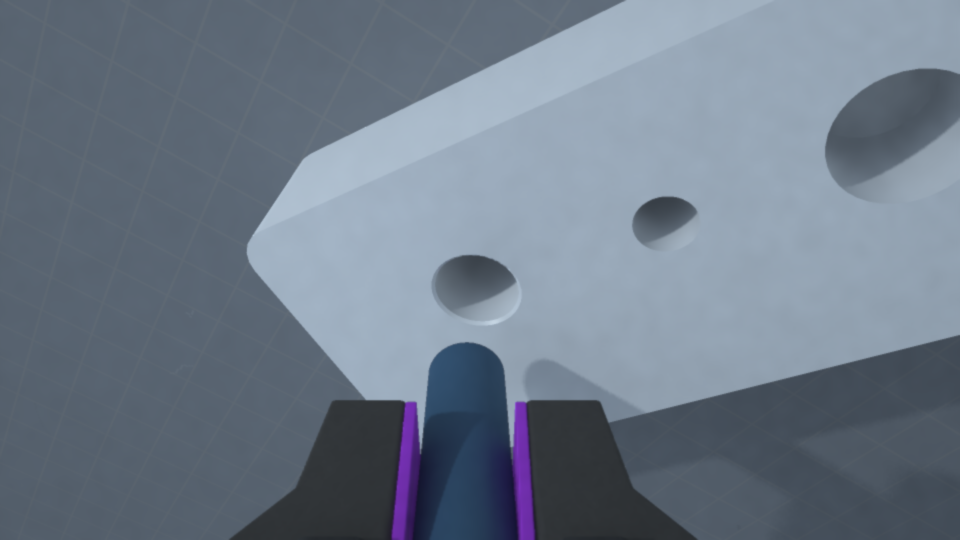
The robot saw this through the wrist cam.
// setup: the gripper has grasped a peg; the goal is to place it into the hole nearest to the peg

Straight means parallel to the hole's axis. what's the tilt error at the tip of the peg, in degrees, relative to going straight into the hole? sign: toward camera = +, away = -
-16°

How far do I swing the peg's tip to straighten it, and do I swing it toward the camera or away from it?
16°, toward the camera

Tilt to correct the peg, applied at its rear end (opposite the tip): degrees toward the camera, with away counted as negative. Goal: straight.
-16°

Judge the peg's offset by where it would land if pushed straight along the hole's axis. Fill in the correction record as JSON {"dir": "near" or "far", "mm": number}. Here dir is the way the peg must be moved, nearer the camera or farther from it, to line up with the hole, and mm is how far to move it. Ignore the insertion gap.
{"dir": "near", "mm": 9}

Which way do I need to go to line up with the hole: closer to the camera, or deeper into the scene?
Closer to the camera.

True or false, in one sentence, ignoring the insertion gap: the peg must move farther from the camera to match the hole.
False, it must not move farther from the camera.

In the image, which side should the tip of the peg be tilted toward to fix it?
Right
